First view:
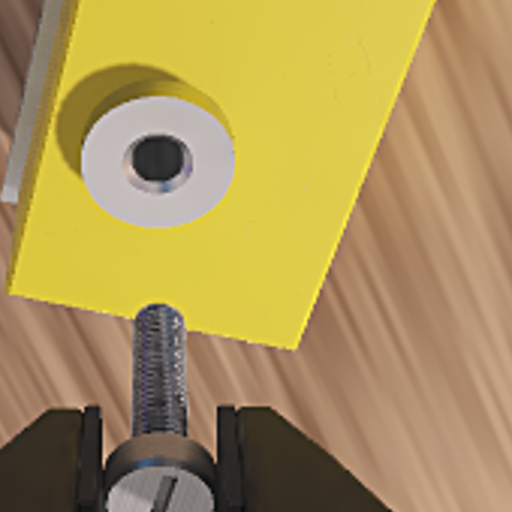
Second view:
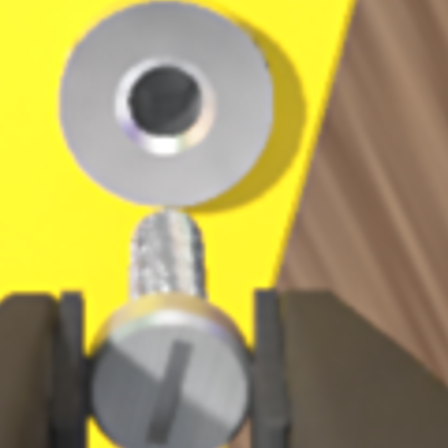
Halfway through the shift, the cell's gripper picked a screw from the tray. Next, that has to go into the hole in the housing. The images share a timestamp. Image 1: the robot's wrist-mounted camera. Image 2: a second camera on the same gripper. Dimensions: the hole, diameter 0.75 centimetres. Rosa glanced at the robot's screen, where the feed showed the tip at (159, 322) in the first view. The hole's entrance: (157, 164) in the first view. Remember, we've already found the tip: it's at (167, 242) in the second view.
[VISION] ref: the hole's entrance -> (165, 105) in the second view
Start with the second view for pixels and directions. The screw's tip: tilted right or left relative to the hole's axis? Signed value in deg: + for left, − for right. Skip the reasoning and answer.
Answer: 0

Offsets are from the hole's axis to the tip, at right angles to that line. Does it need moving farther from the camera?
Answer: No.

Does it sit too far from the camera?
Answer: Yes.

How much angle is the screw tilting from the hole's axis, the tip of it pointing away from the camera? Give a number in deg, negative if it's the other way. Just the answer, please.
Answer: -1

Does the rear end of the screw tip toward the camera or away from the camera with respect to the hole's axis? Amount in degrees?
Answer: away, 1°
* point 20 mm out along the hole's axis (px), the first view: (158, 248)
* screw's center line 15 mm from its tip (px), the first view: (159, 409)
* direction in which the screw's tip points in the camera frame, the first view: [0.01, -0.53, 0.85]
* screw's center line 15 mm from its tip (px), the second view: (168, 313)
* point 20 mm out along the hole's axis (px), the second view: (165, 165)
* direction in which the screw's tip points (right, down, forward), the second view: [0.01, -0.22, 0.98]
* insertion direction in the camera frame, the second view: [0.02, -0.20, 0.98]
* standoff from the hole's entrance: 36.5 mm
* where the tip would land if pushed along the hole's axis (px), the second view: (166, 118)
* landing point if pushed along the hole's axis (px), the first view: (157, 156)

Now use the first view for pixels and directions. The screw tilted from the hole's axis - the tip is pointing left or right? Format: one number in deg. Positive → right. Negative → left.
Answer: 0

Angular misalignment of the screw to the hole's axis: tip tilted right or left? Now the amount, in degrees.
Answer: 0°
